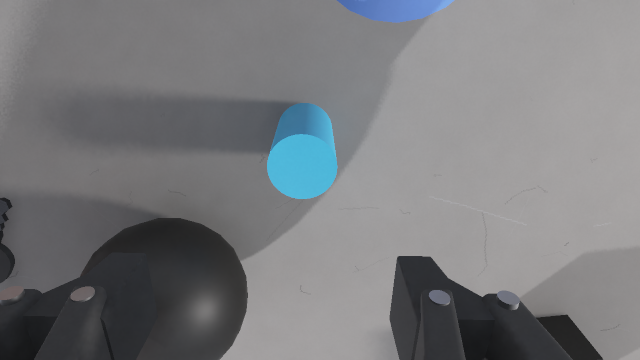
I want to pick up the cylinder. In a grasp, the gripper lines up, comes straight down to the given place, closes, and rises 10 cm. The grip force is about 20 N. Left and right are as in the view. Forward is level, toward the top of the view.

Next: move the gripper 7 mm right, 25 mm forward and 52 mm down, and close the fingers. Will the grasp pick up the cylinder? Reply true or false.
true

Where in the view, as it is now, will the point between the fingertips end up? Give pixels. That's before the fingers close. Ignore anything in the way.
(301, 140)

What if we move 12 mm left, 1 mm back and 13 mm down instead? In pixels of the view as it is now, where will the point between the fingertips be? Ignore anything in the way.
(239, 261)

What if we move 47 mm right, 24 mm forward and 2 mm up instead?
(460, 213)

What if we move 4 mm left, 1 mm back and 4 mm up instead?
(256, 301)

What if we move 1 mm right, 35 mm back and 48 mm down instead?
(289, 279)

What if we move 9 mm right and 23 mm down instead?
(307, 241)

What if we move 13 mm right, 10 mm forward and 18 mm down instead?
(319, 224)

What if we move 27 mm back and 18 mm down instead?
(282, 315)
